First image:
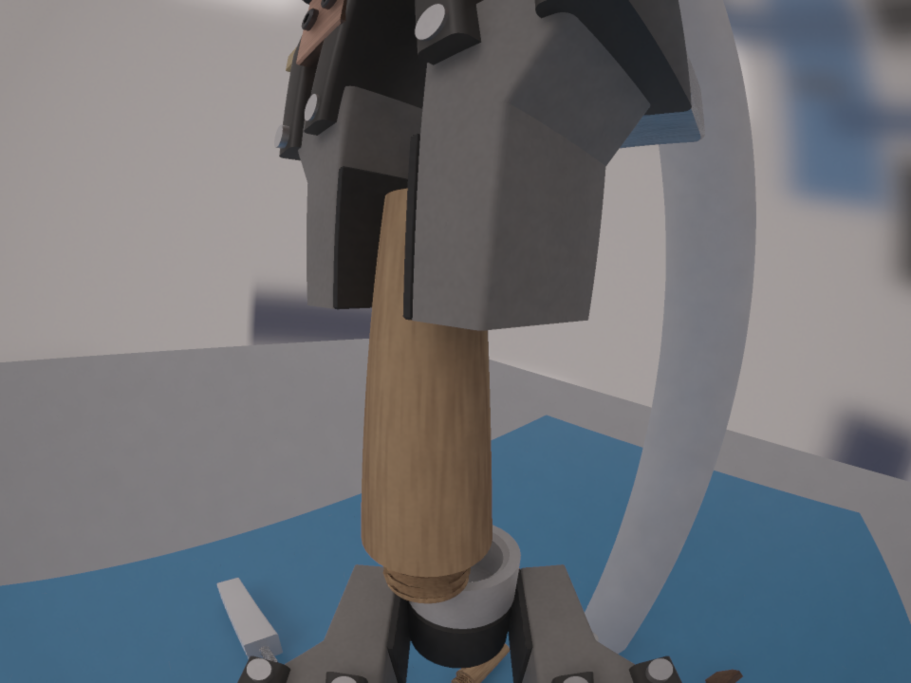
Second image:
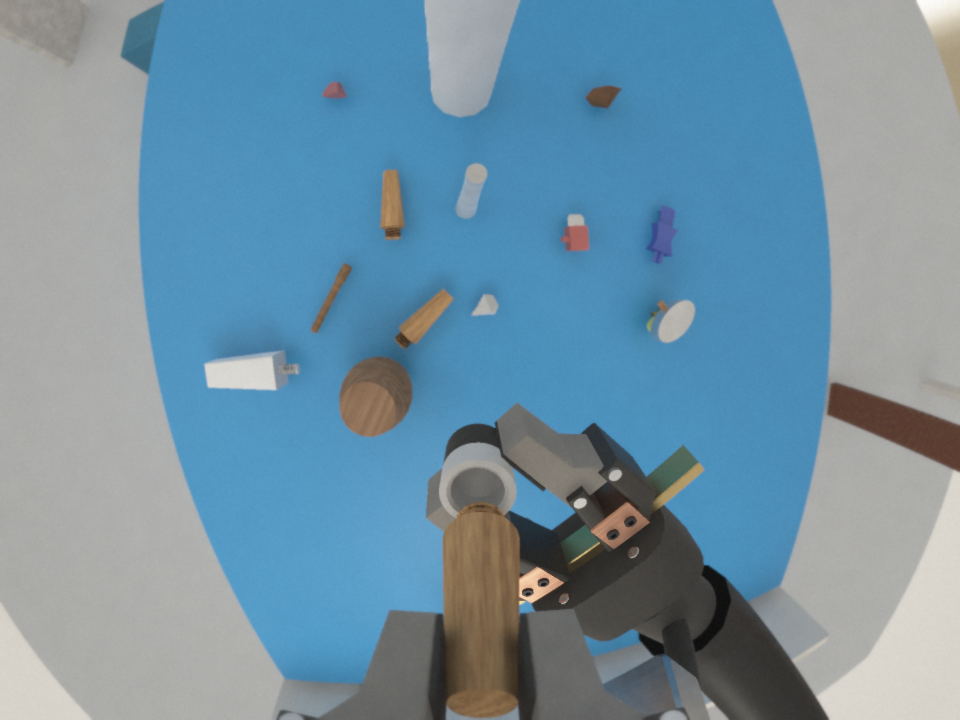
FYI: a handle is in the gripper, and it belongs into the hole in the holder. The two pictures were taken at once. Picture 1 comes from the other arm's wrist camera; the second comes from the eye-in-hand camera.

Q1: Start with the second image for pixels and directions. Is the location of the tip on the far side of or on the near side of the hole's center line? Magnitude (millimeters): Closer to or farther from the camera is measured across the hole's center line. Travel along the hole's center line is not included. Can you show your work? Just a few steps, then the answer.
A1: The second image: tip at (480,521), hole at (477,493)
The first image: tip at (427,576), hole at (462,551)
Let g be the gap along the axis, d the offset away from the second image's camera, and s the offset to the right in the second image
s ≈ 1.0 mm
In the second image it looks 8.9 mm out along the axis: 0.54 g + 0.84 d - 0.01 s = 8.9
In the first image it looks -5.3 mm out along the axis: 0.77 g - 0.47 d - 0.43 s = -5.3
Solving: g = 0.1 mm, d = 10.5 mm
Answer: Far side, 10.5 mm

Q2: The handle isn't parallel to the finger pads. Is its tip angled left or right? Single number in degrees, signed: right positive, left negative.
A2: 0
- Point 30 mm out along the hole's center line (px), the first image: (470,414)
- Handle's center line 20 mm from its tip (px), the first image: (426,487)
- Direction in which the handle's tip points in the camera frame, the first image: [-0.04, 0.99, 0.16]
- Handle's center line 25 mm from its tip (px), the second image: (481,576)
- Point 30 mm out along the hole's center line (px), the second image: (477,559)
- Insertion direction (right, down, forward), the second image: [-0.01, -0.25, 0.97]
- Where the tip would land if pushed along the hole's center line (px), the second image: (480,520)
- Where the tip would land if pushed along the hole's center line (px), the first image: (427,576)
